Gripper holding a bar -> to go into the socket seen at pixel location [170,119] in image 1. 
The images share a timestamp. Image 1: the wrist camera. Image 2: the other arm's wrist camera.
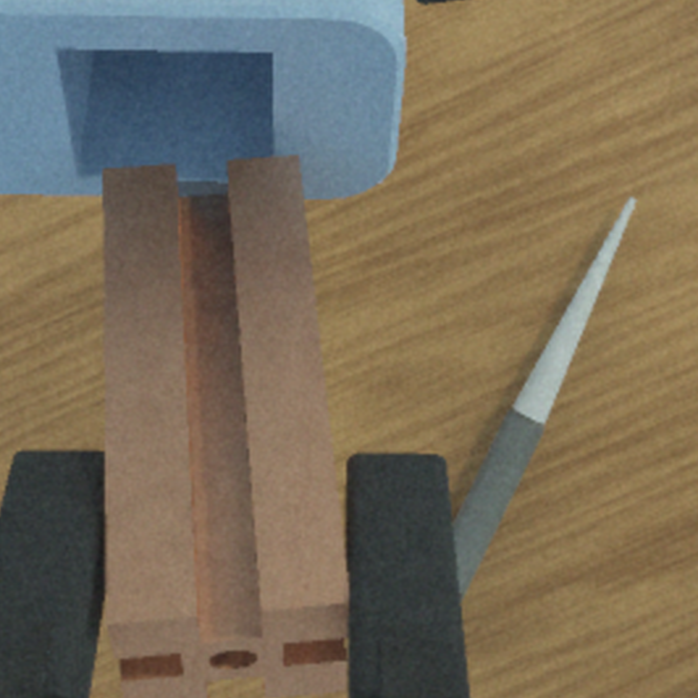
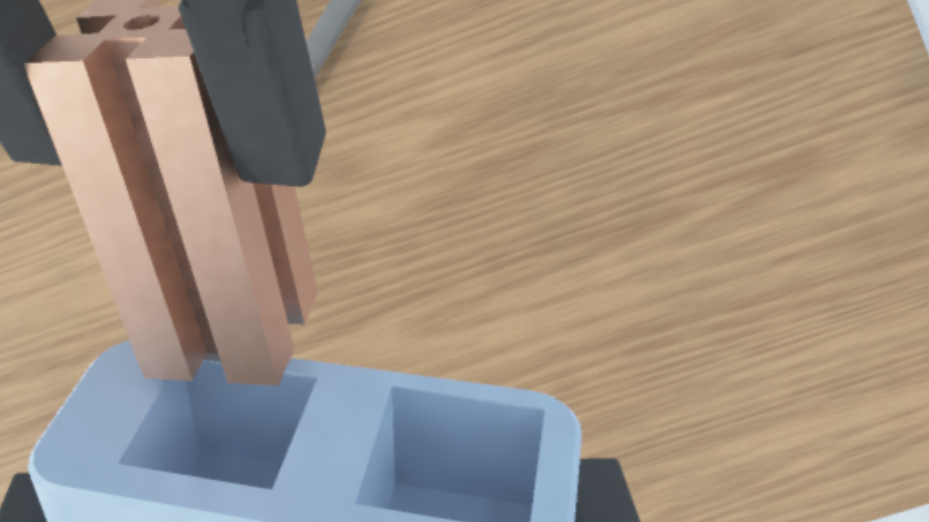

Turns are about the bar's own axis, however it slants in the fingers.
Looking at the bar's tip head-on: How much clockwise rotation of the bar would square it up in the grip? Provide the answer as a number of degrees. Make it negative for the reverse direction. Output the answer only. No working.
0
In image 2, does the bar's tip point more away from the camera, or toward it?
Away
